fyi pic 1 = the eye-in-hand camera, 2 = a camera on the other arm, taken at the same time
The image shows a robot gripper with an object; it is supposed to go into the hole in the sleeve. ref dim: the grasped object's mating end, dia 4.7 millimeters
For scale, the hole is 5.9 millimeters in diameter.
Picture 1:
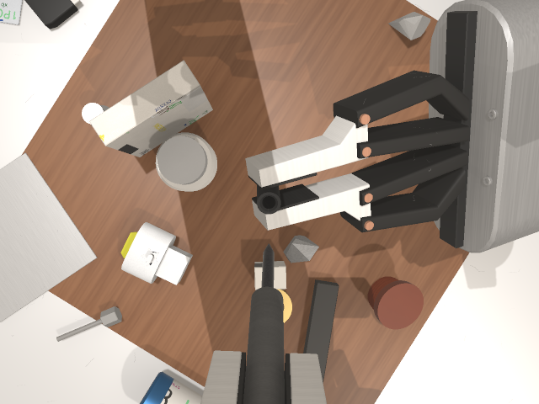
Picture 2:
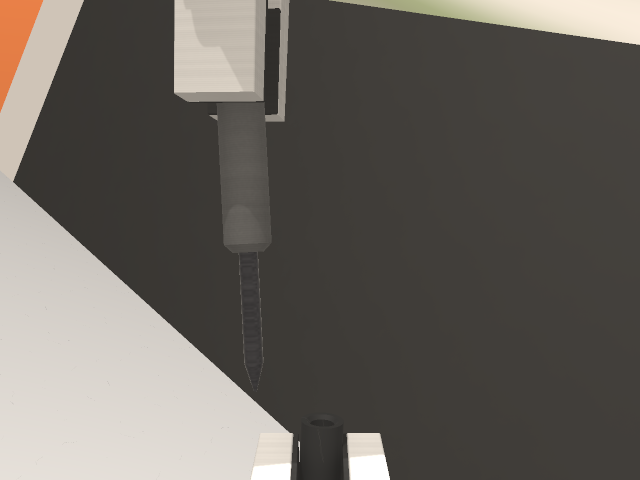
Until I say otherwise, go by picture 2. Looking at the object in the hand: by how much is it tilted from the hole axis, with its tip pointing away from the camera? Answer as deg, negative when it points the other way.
-3
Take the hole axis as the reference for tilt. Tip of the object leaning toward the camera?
Yes
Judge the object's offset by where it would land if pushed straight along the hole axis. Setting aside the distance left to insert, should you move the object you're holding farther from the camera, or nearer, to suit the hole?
Nearer
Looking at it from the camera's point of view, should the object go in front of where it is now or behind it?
front
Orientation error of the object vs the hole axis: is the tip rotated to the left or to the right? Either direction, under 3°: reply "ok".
Right
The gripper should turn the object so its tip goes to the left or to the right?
So the tip goes to the left.
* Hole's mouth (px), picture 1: [268, 203]
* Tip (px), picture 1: [268, 244]
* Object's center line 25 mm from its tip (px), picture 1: [267, 280]
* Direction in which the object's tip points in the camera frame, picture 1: [0.02, -0.47, 0.88]
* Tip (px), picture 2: [255, 391]
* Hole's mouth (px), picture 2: [322, 420]
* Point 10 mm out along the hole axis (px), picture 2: [324, 379]
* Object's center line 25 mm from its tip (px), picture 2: [250, 288]
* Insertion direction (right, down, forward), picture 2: [-0.04, 1.00, 0.05]
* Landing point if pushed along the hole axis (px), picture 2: [254, 413]
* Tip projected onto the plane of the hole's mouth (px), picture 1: [268, 238]
